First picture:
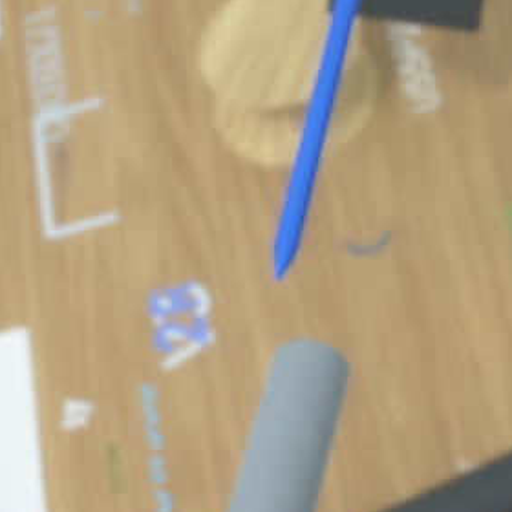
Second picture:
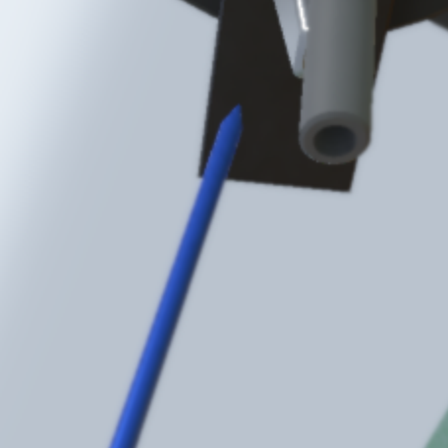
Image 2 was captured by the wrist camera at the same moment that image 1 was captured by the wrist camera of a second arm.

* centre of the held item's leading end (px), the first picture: x=277, y=280
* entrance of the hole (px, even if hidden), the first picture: x=312, y=362
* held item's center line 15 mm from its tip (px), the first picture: x=316, y=125
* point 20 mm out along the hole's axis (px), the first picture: x=360, y=188
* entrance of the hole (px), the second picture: x=334, y=141
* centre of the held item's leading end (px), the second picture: x=238, y=106
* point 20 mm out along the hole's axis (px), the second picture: x=325, y=313
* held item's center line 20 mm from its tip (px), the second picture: x=183, y=267
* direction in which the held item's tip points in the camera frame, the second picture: [0.31, -0.79, 0.53]
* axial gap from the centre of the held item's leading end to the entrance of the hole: 0.2 mm
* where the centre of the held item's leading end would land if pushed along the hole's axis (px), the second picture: x=238, y=104
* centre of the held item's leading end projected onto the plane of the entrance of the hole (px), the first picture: x=277, y=282

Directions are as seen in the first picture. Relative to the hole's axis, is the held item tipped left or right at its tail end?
left

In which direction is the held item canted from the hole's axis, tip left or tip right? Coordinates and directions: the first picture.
right

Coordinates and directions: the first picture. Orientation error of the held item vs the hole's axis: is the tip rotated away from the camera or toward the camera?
away

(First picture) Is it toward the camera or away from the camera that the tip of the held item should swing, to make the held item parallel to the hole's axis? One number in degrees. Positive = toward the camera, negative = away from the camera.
8

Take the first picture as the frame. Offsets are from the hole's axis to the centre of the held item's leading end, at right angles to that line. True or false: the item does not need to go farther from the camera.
False

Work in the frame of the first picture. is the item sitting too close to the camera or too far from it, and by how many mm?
too close to the camera, 8.2 mm

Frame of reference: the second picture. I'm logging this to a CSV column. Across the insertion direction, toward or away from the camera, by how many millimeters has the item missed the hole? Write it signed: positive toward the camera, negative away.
3.9

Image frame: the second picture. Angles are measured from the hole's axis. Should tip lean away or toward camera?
toward

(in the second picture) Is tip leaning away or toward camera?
away
